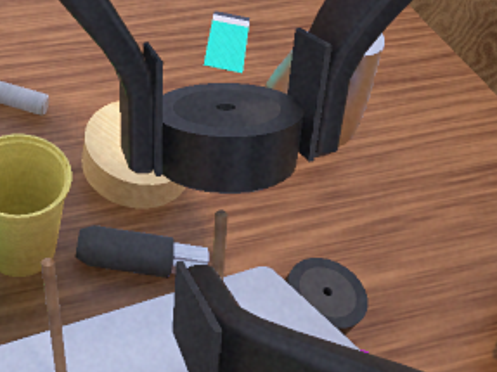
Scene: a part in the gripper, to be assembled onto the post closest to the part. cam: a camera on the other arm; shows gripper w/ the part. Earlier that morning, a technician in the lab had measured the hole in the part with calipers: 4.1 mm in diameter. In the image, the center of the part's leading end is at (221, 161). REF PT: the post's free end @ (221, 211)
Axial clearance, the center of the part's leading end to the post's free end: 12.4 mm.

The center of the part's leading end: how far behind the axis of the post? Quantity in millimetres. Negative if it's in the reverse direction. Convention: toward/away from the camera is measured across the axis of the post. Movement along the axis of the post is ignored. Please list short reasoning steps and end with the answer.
Leading end at (221, 161), post at (221, 211)
Gap along the axis ≈ 12.4 mm
Pushed straight on, it lands at (218, 206)
Its miss has a component of 5.3 px away from the viewer
Scale that way ≈ 2.24 px/mm
Offset = 5.3 / 2.24 = 2.4 mm
=> +2.4
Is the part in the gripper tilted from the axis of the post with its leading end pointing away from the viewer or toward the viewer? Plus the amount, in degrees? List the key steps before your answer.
If it were straight, the part would be seen about 62° from end-on
It's seen about 64° from end-on
Its tail end leans 64 - 62 = 2° away from the viewer, so its leading end points toward the viewer
=> toward, 2°
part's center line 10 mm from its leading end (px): (224, 121)
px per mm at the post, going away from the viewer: 2.3
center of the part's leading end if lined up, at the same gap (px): (224, 166)
